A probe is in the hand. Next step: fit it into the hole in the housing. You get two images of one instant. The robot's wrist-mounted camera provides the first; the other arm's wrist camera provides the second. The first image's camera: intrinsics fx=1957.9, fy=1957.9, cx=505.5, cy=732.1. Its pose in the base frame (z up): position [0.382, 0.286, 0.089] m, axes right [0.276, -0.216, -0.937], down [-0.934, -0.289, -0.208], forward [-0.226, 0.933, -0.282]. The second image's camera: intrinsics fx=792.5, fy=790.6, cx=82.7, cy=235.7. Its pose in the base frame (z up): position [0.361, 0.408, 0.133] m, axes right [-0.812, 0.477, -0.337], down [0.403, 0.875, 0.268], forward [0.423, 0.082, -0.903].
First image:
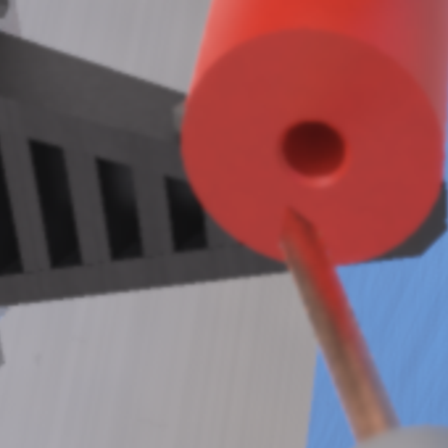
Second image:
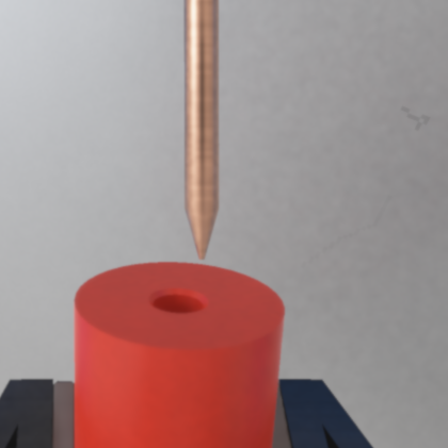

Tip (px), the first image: [288, 208]
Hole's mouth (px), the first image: [313, 153]
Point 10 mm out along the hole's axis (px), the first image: [300, 235]
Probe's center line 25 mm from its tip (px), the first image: [377, 431]
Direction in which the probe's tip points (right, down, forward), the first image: [-0.28, -0.69, 0.67]
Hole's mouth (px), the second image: [178, 300]
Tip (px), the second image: [201, 259]
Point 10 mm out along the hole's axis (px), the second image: [183, 186]
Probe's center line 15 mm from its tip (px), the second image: [201, 72]
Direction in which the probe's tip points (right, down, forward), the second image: [0.01, 1.00, 0.05]
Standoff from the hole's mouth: 4.3 mm
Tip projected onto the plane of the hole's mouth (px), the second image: [199, 307]
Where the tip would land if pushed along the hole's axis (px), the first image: [293, 173]

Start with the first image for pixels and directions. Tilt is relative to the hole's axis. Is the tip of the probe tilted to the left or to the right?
The tip is tilted to the left.

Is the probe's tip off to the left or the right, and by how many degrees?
The left, 17°

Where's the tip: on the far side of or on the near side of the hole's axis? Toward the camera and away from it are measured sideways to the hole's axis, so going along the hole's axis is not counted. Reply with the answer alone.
Far side

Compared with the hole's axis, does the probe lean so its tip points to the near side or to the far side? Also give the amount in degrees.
Far side, 4°

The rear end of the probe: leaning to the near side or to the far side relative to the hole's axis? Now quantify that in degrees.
Near side, 4°
